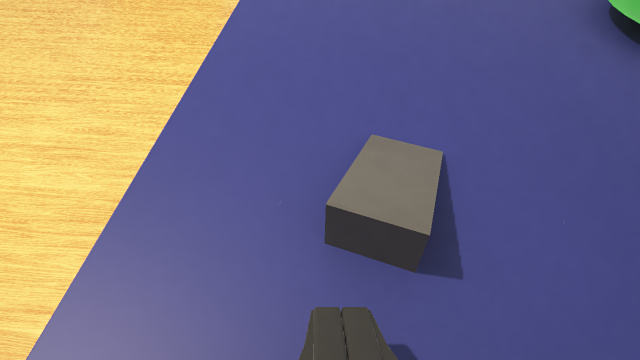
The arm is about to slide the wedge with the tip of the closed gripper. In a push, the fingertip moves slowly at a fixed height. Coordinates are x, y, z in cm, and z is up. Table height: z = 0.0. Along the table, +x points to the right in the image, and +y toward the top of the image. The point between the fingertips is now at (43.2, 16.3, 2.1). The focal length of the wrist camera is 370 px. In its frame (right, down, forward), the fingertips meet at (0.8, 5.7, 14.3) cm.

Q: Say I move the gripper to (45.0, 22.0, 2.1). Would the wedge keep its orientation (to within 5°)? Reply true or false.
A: true

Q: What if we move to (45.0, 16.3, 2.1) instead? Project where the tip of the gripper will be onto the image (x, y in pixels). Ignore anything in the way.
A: (386, 329)
